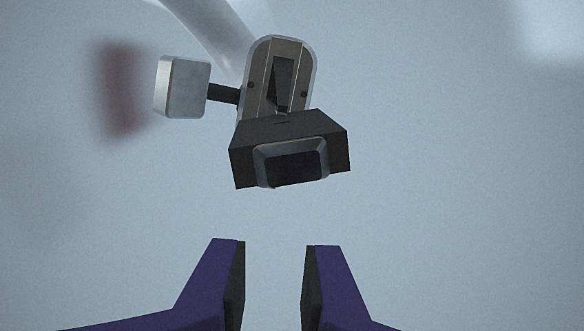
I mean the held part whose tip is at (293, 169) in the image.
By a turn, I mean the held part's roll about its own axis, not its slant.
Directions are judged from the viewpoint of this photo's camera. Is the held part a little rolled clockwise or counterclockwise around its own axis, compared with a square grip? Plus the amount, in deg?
19° counterclockwise
